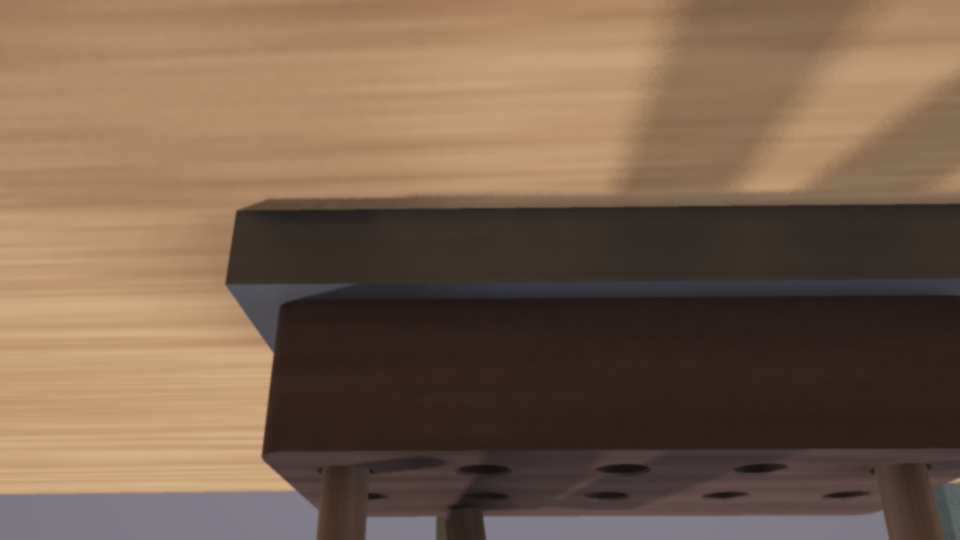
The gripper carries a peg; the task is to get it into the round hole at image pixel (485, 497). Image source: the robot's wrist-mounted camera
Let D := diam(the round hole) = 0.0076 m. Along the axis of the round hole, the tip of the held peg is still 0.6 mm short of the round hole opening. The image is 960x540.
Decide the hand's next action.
Tilt the peg's back end 8° to the left, pivoting on its tip. Move the peg 4 mm to the right and 10 mm nearer to the camera. Then guide it straight in.
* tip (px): (463, 511)
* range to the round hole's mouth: 14.1 cm
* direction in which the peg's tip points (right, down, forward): [-0.14, -0.90, 0.41]
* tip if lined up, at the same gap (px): (485, 501)
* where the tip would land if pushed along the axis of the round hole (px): (463, 507)
